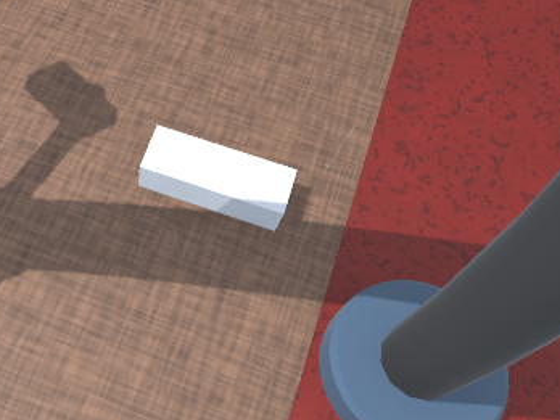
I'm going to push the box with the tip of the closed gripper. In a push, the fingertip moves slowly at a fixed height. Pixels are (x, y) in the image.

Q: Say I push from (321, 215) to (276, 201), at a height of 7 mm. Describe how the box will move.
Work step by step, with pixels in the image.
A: In the image, it goes mostly left.
The center of mass is at (215, 177).
The push's line passes through the center of mass.
Pushing left, through the center of mass, slides it with almost no turn.
Answer: It slides along with almost no turn.
